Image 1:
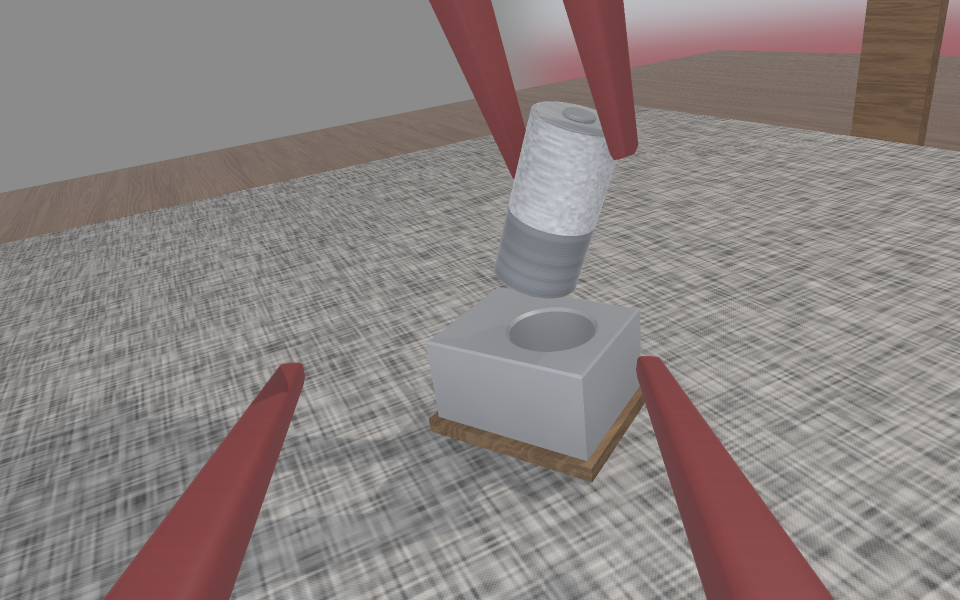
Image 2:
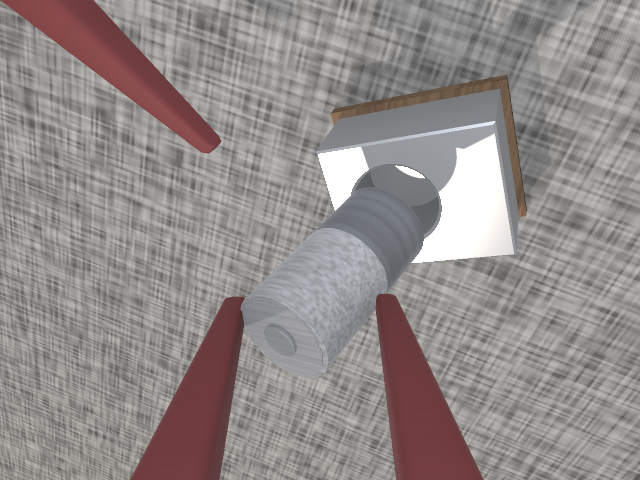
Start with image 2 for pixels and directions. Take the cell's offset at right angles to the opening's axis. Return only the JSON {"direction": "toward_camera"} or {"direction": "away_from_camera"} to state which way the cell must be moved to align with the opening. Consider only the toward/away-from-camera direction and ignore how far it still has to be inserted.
{"direction": "away_from_camera"}

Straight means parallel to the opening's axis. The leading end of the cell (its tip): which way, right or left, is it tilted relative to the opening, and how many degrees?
Right, 15°

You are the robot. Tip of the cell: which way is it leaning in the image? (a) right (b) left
a

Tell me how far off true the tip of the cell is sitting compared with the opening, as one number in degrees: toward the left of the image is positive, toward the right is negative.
-15°

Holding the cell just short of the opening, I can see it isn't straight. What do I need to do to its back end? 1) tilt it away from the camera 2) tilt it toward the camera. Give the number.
2

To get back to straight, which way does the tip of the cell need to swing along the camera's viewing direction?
Away from the camera

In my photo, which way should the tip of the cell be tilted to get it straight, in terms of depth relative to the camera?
Away from the camera
